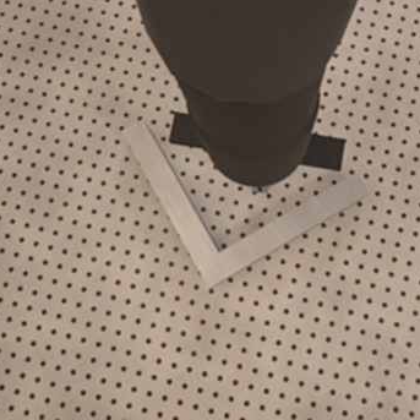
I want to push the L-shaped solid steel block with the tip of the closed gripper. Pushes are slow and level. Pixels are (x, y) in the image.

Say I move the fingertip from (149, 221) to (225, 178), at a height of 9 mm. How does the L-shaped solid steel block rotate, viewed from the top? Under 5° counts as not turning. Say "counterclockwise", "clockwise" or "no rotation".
clockwise
